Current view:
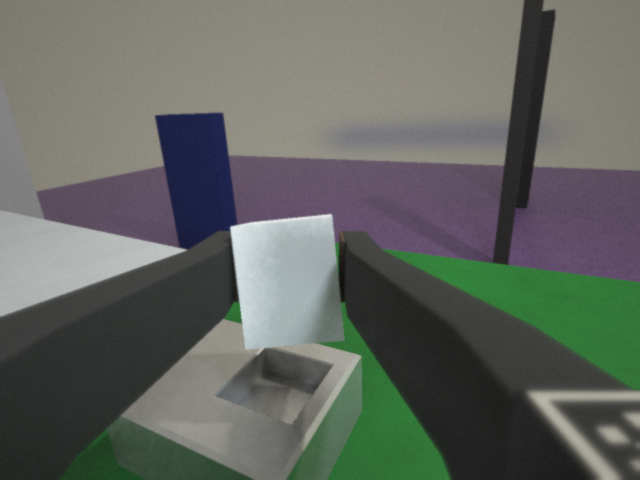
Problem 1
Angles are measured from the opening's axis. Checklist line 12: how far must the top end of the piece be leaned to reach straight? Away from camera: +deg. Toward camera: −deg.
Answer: -16°

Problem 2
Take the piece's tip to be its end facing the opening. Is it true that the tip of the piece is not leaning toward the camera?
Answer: No

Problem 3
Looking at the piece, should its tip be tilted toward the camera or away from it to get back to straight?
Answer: away

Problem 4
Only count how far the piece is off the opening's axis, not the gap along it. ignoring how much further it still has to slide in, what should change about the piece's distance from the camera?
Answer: make it farther

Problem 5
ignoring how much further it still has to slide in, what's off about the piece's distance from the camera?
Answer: it's too close

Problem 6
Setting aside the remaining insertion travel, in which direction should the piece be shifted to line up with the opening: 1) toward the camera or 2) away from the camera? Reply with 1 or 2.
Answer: 2

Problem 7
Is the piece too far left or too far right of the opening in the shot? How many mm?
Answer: Right, 10 mm

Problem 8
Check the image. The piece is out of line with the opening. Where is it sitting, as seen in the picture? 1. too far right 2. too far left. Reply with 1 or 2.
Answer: 1

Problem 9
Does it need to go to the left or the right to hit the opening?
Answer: left
